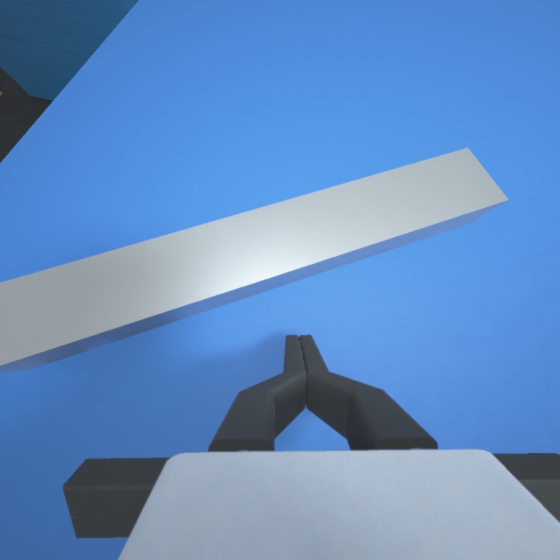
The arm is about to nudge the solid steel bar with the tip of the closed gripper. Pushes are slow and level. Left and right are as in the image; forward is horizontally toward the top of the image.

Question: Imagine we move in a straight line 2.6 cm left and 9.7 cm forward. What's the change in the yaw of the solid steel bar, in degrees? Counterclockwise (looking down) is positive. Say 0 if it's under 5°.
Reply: 20

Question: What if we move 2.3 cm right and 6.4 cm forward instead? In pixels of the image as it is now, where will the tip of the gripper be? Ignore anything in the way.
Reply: (335, 235)

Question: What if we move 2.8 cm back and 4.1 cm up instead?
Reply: (316, 467)

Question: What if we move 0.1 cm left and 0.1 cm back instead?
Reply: (297, 351)

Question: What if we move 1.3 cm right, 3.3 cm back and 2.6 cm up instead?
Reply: (349, 460)
